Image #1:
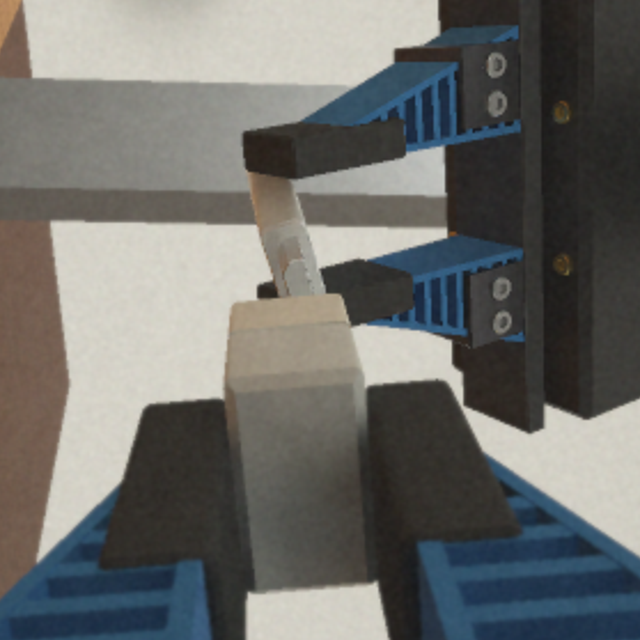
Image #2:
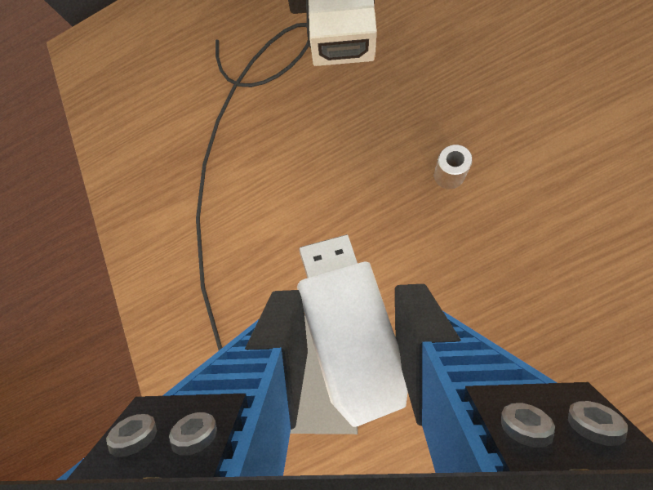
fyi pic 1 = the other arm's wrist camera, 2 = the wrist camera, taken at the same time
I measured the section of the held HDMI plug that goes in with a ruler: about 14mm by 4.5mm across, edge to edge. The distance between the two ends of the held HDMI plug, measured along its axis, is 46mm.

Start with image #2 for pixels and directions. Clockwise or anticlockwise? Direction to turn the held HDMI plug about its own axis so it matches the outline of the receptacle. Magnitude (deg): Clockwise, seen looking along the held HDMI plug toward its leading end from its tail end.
11.7° anticlockwise

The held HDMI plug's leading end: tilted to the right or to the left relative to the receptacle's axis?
Left

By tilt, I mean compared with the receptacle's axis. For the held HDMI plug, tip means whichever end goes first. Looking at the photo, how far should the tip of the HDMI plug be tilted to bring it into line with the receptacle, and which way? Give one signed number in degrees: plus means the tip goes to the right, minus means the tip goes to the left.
15.0°

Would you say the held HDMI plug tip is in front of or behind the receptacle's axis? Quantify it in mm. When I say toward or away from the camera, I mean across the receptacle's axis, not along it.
2.6 mm in front

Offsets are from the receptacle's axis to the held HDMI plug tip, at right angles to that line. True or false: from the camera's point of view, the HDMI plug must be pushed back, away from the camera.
True

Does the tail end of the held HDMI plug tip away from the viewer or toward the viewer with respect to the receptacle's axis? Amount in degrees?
4.0° away

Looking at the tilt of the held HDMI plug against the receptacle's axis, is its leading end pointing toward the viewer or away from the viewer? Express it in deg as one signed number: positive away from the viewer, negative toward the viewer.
-4.0

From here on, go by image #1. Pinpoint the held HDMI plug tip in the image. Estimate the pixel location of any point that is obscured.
(300, 292)

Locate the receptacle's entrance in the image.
(294, 388)

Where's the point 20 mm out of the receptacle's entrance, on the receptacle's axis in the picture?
(289, 331)

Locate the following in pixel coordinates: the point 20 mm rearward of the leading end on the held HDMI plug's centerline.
(287, 242)

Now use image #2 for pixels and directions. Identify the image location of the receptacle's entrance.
(343, 50)

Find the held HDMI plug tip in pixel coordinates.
(322, 242)

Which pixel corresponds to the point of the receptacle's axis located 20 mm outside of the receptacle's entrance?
(346, 99)

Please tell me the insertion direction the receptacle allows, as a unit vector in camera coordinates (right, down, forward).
[-0.04, -0.96, 0.27]

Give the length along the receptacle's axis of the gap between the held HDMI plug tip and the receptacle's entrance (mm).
68.7

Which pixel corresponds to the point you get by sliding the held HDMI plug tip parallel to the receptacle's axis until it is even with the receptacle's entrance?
(315, 45)

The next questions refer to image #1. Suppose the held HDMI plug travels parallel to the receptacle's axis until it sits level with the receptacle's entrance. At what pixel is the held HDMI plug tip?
(324, 461)

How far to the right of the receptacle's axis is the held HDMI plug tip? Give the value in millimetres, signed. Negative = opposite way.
2.5

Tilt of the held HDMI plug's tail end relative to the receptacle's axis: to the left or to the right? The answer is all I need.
Left

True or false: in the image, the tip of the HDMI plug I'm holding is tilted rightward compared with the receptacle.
True

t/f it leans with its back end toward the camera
true

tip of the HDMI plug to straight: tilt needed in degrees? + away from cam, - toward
-15.1°
